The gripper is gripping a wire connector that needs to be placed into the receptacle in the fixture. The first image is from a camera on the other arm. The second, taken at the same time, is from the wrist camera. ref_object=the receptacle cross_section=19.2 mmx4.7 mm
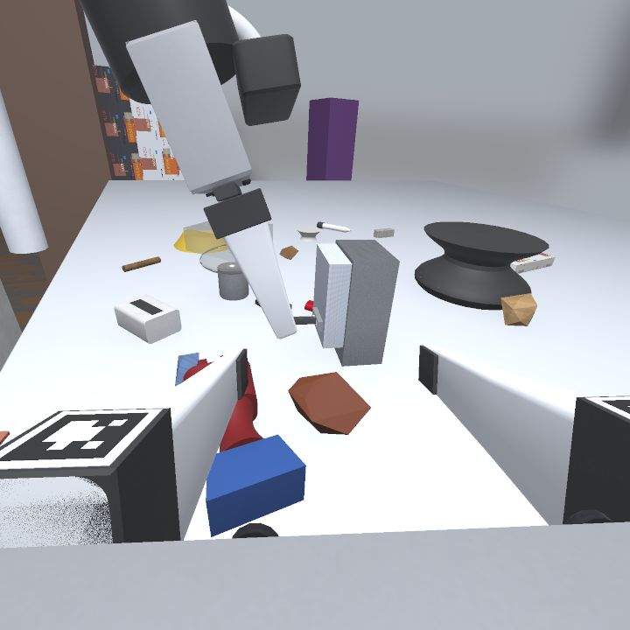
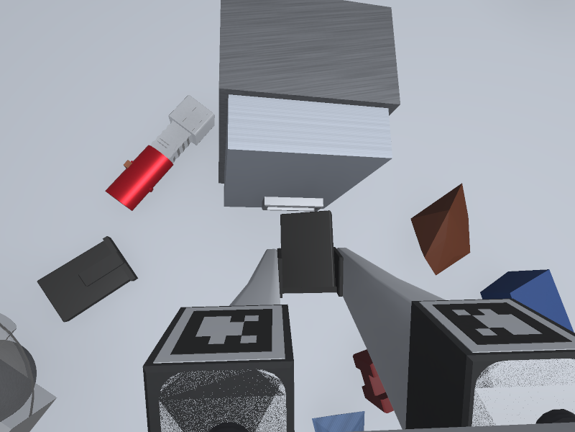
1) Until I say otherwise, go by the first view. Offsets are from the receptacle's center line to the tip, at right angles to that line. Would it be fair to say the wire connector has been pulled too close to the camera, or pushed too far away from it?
pulled

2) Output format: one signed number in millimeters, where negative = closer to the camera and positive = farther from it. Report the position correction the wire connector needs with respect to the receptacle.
5

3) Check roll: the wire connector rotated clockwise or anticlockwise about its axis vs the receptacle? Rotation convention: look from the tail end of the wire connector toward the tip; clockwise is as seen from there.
anticlockwise

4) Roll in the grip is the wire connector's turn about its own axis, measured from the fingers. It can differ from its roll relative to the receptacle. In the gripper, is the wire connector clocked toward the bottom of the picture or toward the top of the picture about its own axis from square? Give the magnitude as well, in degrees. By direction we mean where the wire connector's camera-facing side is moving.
up, 17°
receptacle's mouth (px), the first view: (314, 319)
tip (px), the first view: (313, 319)
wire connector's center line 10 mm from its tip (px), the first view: (298, 320)
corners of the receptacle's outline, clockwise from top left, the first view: (312, 310), (317, 322), (317, 328), (312, 315)
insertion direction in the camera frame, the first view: [0.98, -0.04, 0.18]
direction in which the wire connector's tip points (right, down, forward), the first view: [0.98, -0.03, 0.18]
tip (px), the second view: (305, 213)
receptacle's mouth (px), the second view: (292, 208)
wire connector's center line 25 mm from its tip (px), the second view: (308, 281)
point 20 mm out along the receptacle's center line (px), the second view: (293, 261)
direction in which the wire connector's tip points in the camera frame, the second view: [-0.02, -0.98, 0.20]
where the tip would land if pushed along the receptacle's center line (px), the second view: (305, 208)
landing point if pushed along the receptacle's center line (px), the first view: (316, 319)

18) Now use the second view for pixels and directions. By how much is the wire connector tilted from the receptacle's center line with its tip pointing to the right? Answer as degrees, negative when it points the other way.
0
